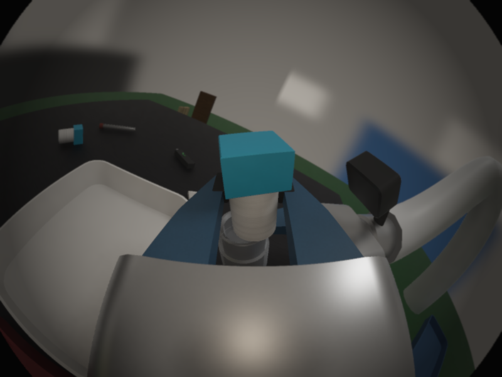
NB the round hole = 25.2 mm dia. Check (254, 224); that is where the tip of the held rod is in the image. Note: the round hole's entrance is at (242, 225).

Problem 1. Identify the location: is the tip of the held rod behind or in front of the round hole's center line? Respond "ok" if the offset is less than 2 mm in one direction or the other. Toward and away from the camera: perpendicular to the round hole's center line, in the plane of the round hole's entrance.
In front
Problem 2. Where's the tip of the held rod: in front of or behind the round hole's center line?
In front
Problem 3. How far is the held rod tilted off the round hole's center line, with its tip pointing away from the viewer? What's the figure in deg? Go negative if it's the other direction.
-1
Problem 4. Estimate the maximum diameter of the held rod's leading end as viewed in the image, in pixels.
43 px
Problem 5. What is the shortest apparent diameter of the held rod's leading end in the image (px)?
31 px
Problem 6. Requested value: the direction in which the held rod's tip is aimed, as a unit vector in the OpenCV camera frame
[0.03, 0.83, 0.56]
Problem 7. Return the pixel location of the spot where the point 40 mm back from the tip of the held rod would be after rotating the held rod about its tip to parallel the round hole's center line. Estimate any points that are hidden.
(255, 162)
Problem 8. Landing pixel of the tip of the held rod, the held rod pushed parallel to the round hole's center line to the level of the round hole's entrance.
(254, 232)
